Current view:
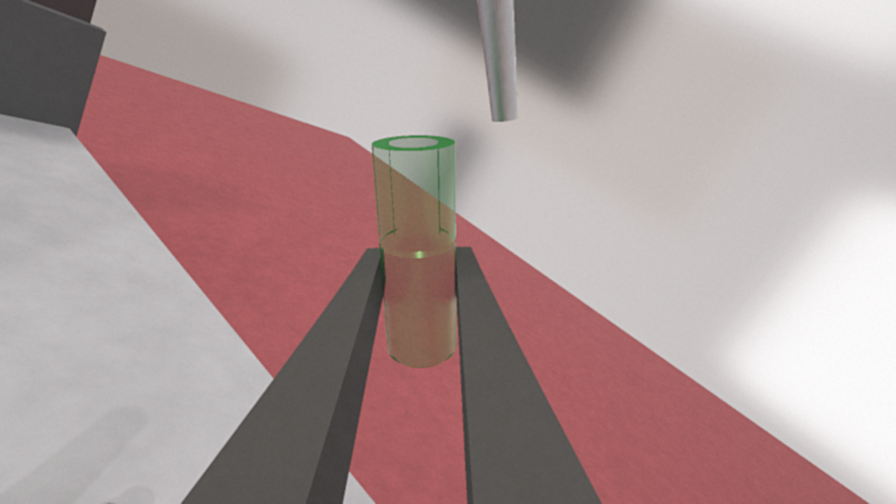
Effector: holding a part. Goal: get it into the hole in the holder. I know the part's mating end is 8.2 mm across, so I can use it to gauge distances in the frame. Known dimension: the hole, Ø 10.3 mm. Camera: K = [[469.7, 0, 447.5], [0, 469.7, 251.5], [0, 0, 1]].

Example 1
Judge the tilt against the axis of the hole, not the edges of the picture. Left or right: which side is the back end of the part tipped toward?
Left
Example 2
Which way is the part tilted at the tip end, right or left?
Right
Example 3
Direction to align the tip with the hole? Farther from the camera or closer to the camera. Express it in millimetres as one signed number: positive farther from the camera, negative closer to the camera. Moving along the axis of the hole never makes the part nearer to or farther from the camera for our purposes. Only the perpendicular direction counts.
-23
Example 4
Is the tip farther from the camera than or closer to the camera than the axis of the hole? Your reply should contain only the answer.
farther
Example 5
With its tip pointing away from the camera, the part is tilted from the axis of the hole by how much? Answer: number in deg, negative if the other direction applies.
1
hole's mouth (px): (413, 142)
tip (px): (505, 119)
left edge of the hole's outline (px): (388, 142)
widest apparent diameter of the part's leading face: 27 px
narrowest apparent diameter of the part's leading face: 5 px
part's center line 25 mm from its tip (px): (495, 6)
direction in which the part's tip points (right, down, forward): [0.13, 0.90, 0.41]
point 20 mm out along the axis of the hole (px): (409, 35)
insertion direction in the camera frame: [0.01, 0.91, 0.41]
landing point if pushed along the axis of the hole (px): (504, 124)
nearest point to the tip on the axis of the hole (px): (413, 136)
